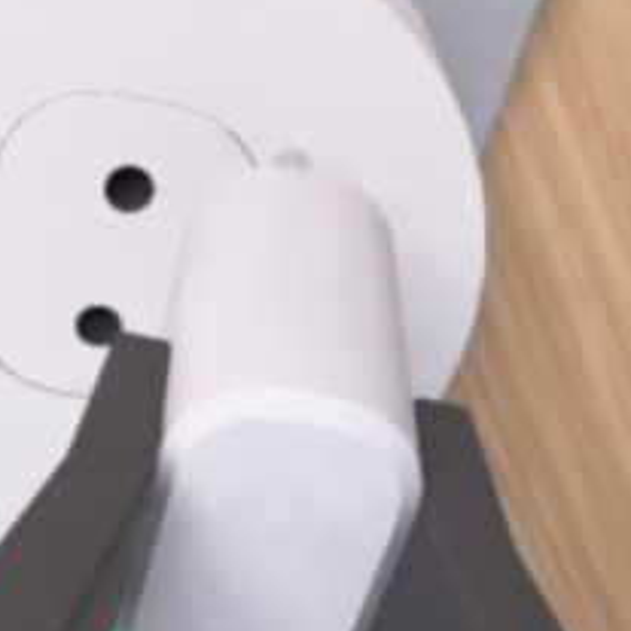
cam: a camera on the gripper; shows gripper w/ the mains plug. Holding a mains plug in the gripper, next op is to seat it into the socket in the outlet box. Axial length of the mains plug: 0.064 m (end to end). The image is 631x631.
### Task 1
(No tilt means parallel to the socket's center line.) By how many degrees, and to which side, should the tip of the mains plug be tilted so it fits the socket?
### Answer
3.8° to the left

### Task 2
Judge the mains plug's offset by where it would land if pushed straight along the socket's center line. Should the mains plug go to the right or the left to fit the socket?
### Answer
It should go to the left.

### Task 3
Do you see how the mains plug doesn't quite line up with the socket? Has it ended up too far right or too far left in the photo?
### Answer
It's ended up too far right.

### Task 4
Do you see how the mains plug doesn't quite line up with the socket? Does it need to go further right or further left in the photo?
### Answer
It needs to go further left.

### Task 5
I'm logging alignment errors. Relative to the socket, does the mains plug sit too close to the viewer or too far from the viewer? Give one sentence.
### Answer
It sits too close to the viewer.

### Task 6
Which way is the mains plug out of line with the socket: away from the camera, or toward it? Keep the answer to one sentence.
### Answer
It is out of line toward the camera.

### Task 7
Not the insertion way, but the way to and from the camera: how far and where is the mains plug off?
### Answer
5.2 mm too close to the camera
